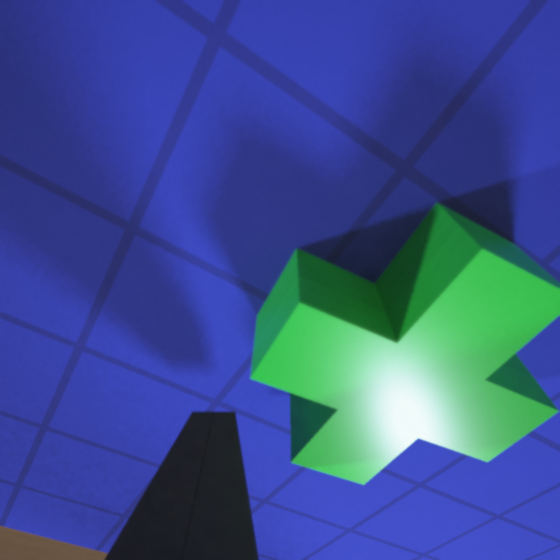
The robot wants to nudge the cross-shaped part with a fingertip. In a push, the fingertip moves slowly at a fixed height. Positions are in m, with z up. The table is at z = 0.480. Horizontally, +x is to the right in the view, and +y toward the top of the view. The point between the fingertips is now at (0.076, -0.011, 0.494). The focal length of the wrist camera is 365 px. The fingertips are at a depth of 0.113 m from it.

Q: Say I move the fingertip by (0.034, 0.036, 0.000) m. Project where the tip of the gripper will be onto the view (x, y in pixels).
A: (337, 339)

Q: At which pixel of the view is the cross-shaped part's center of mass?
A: (396, 359)

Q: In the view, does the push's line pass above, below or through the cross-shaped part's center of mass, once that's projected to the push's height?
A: Above it

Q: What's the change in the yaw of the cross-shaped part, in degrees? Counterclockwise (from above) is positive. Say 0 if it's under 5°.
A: -22

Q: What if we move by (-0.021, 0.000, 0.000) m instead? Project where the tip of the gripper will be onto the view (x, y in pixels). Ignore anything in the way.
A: (149, 424)

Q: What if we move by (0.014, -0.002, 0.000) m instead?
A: (262, 430)
